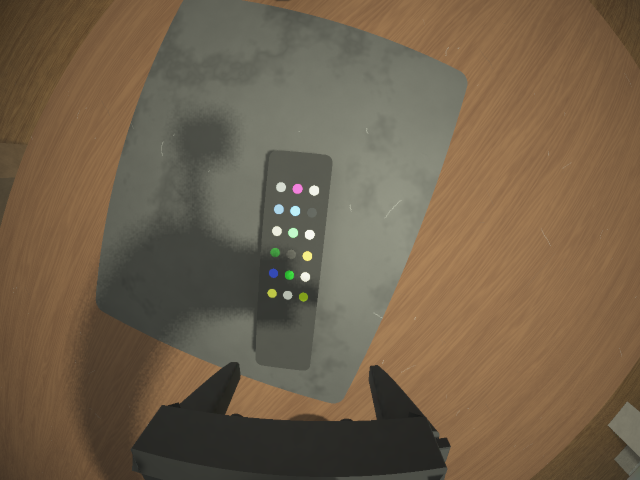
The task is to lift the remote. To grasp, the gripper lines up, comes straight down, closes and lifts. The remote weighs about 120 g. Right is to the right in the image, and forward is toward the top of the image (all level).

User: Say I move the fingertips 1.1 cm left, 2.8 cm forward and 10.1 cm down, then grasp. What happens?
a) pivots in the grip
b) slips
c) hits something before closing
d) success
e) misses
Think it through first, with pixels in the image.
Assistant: Open fingertips: [256, 268] and [339, 269]
Their height above the table: 1.0 cm
Way in: clear.
The fingers overlap it by 0.9 cm from their tips.
Width at the pads: 4.6 cm
Once gripped, the pads press on it about 5° from head-on.
Weight: about 120 g
Center of mass: [291, 266], 0.2 cm horizontally from the middle of where it's gripped
The pads can hold that.
Answer: d

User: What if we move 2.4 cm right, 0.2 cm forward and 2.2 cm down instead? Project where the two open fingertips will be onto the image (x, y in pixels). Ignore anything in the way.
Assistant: [290, 348] and [406, 347]

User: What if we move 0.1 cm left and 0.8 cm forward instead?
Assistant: [235, 356] and [367, 359]
